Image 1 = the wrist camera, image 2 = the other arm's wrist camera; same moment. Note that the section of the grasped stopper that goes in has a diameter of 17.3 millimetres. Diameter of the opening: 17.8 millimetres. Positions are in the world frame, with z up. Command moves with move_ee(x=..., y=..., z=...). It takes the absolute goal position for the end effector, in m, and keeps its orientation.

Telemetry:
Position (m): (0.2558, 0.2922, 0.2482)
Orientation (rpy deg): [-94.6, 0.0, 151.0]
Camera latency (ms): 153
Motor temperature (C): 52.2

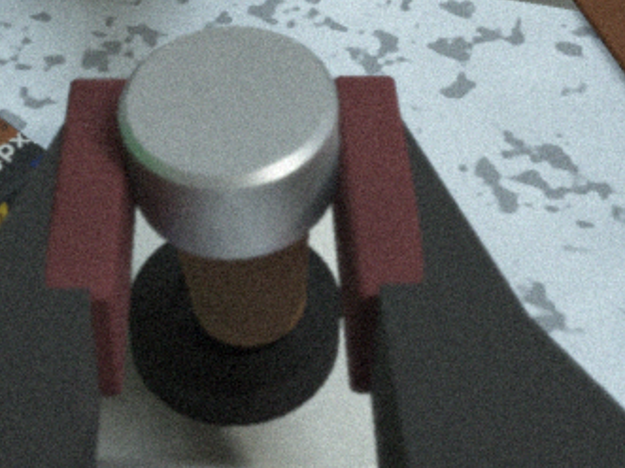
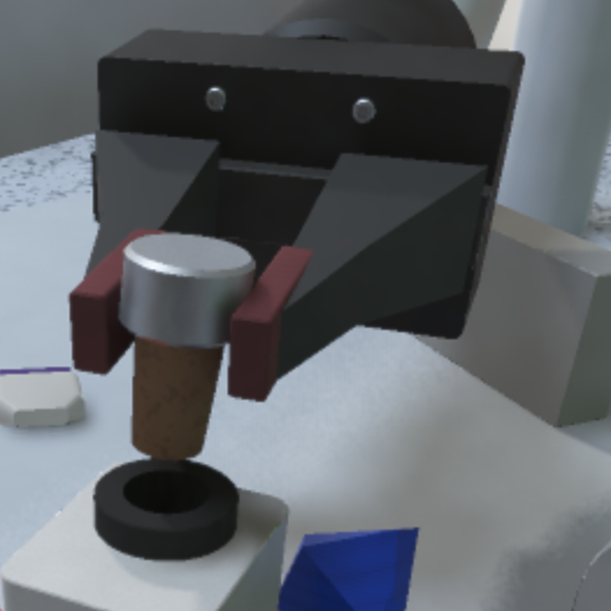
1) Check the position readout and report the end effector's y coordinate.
0.2922

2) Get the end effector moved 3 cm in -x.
move_ee(x=0.2258, y=0.2922, z=0.2482)

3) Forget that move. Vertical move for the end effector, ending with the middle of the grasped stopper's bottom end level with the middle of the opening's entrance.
move_ee(x=0.2558, y=0.2922, z=0.2402)
